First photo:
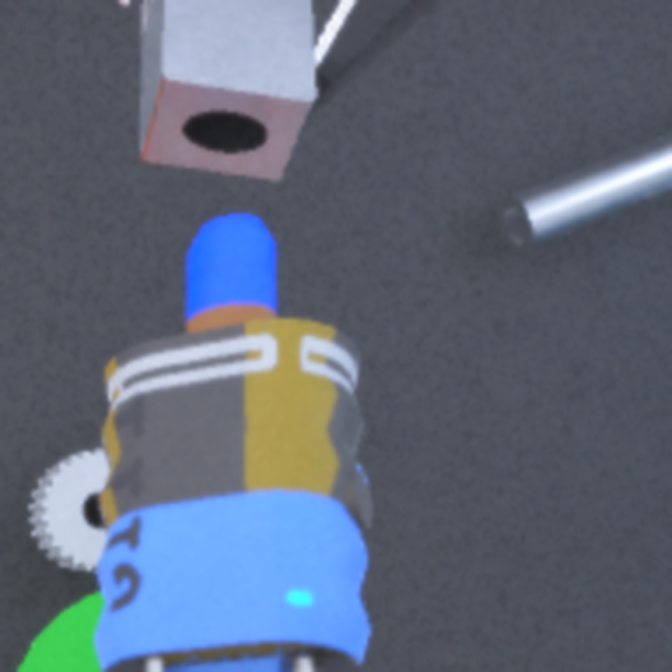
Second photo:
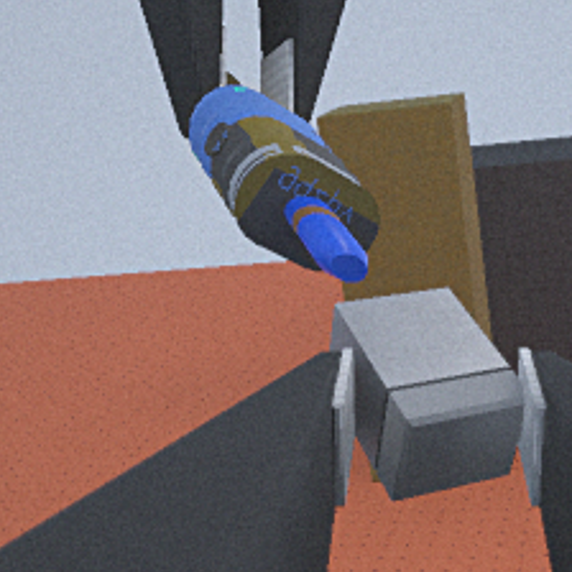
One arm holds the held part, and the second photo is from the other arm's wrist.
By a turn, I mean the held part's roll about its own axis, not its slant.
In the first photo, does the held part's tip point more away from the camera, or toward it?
Away

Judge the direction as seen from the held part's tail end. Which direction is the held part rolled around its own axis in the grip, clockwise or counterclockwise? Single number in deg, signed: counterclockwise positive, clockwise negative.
19.6

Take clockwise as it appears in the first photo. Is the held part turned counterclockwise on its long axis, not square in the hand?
Yes

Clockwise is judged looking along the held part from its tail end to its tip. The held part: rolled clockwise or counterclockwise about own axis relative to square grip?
Counterclockwise

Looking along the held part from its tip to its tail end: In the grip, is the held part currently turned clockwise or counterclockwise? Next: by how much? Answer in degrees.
Clockwise, 19.6°
